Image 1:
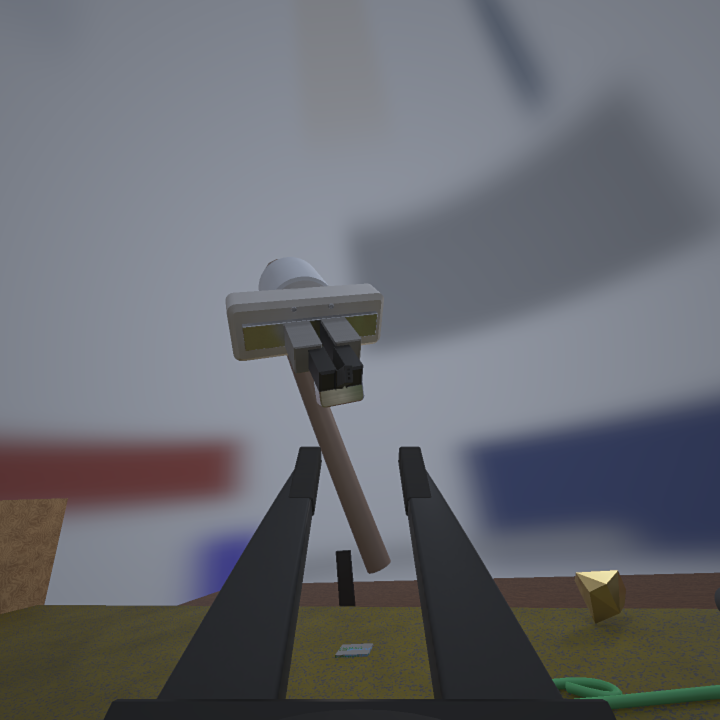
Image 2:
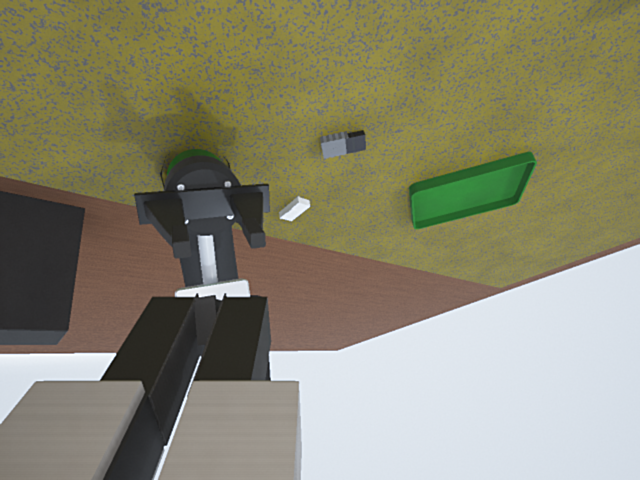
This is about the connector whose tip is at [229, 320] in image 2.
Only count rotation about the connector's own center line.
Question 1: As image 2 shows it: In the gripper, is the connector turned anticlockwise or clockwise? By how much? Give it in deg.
anticlockwise, 9.3°
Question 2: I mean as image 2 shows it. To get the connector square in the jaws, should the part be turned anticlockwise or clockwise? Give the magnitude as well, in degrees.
clockwise, 9.3°
